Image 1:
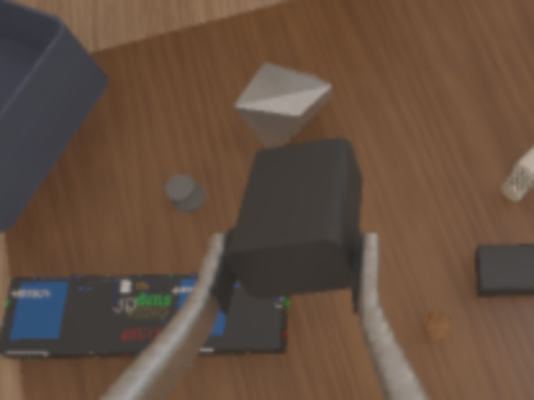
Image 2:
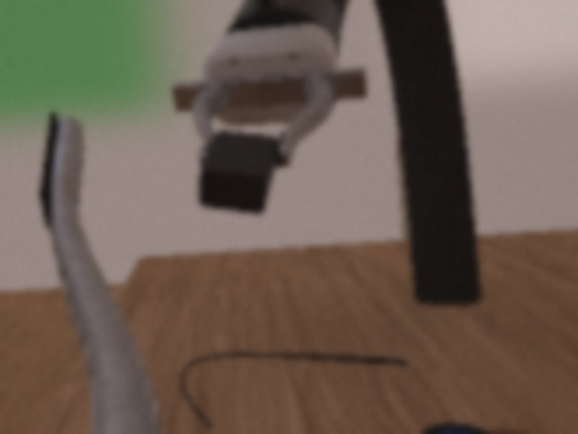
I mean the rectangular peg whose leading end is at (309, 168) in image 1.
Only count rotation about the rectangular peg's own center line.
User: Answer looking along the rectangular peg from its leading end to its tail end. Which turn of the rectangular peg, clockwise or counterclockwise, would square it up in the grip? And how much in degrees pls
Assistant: Counterclockwise, 11°
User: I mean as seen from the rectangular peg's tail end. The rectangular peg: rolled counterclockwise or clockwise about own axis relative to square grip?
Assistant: Counterclockwise
